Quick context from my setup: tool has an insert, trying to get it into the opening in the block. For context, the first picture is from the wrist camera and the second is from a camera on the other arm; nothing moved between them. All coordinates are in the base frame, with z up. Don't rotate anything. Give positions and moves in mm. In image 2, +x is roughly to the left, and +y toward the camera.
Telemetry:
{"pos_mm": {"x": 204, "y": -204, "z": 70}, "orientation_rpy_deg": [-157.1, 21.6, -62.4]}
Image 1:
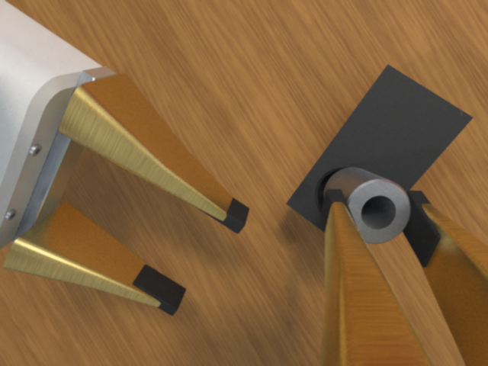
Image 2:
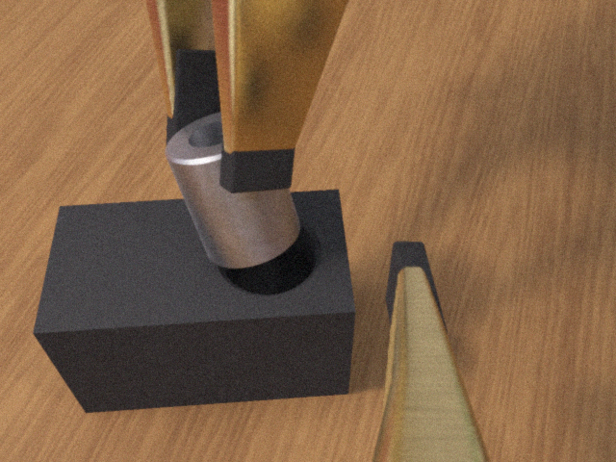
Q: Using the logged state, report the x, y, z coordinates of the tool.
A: {"x": 204, "y": -204, "z": 70}
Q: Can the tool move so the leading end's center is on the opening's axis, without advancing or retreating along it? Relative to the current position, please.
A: {"x": -3, "y": 2, "z": 0}
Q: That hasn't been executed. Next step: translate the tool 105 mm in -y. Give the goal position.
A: {"x": 204, "y": -309, "z": 70}
